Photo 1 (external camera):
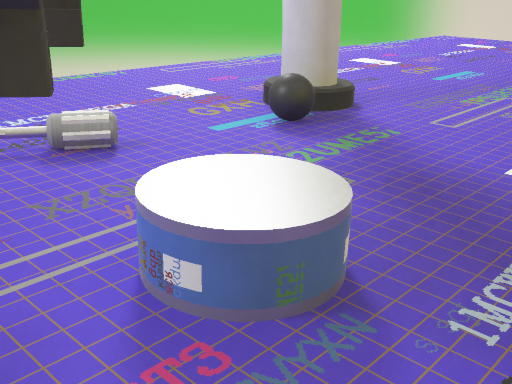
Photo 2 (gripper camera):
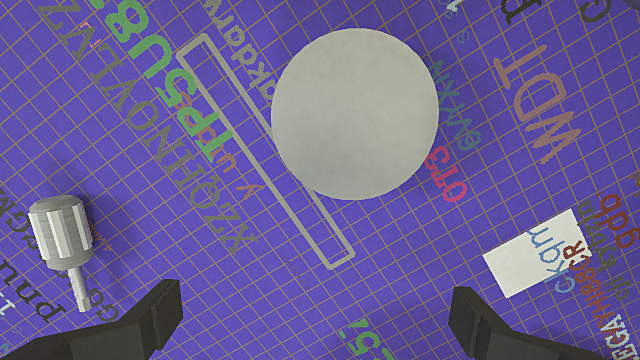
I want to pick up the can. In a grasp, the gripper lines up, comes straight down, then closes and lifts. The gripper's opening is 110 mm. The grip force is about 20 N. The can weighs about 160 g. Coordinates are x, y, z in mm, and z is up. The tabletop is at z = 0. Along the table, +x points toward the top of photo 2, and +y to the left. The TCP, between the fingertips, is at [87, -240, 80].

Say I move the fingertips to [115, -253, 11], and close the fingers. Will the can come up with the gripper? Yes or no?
No

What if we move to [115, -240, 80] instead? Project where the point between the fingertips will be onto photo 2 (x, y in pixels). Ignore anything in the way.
[316, 237]

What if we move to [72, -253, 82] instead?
[349, 336]
